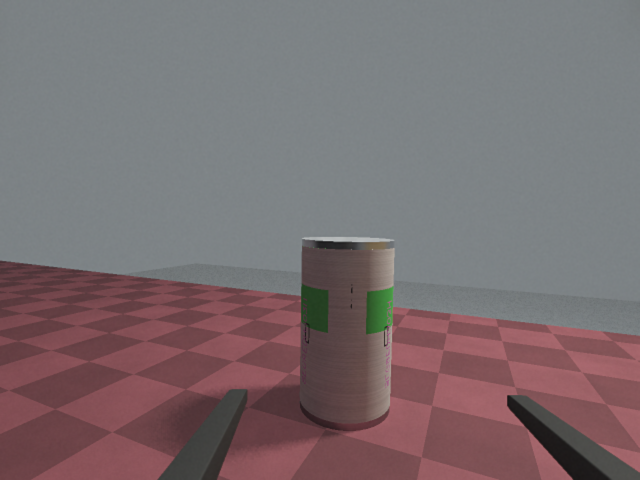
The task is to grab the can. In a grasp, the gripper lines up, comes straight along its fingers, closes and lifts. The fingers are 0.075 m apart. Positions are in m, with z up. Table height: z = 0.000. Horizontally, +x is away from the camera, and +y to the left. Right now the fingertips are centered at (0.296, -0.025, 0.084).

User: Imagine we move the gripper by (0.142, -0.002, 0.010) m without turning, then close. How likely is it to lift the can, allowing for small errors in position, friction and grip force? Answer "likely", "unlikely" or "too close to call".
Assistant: likely

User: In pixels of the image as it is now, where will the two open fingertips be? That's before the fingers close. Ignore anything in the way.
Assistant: (293, 278) and (399, 280)

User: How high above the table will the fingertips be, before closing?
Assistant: 0.093 m
